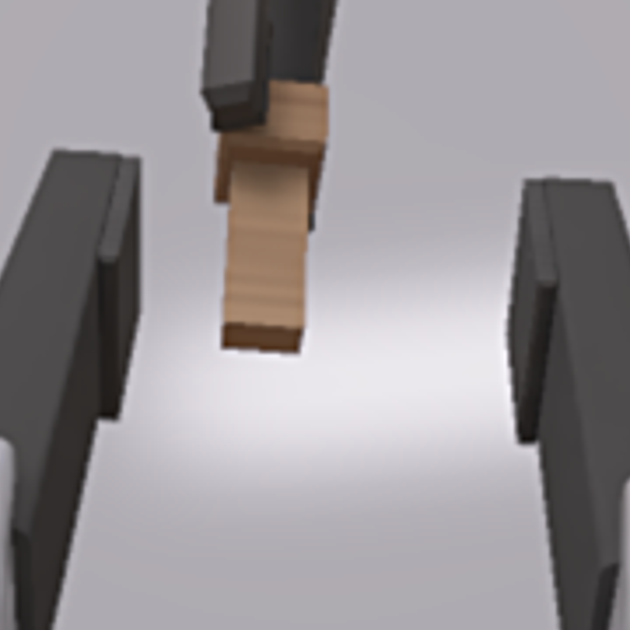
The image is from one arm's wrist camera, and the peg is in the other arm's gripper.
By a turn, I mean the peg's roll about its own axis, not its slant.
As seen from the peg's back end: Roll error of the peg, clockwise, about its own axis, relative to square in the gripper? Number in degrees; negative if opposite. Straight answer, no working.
-22
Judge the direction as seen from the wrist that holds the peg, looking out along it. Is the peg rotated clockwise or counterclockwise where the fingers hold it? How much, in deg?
counterclockwise, 22°
